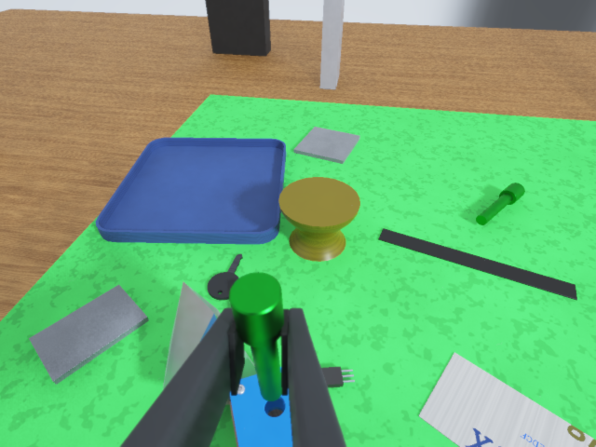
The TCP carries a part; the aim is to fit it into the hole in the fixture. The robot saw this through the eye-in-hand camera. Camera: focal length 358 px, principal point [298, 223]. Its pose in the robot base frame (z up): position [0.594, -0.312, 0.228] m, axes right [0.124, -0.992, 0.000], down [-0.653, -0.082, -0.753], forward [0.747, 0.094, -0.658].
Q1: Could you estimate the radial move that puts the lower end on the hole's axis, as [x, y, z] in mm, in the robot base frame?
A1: [1.1, -0.4, 0.0]

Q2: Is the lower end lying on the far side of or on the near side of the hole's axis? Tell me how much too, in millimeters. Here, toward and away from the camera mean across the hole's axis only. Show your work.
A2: Lower end at [271, 389], hole at [274, 406]
Gap along the axis ≈ 20.4 mm
Pushed straight in, it lands at [273, 408]
Its miss has a component of 1.9 px to the near side
Scale that way ≈ 2.08 px/mm
Offset = 1.9 / 2.08 = 0.9 mm
=> 0.9 mm to the near side

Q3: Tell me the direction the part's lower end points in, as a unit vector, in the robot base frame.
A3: [0.03, -0.02, -1.00]

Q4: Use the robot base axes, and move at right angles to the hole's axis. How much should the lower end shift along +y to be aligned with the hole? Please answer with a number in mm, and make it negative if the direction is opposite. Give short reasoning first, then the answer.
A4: Move right ≈ 0.7 mm, along [0.28, -0.96, 0.00]
Move to the far side ≈ 0.9 mm, along [0.96, 0.28, 0.00]
y: 0.7 × -0.96 + 0.9 × 0.28 = -0.4 mm
=> -0.4

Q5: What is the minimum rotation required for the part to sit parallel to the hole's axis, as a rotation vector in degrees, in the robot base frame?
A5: [1, 2, 0]

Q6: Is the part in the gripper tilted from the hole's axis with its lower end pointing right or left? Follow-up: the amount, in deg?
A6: 1 degree right

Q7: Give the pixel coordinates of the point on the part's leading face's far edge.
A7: [270, 378]

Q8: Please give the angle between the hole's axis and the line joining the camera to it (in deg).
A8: 22

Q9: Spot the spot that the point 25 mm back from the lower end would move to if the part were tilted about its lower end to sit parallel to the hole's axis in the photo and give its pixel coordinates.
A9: [268, 362]
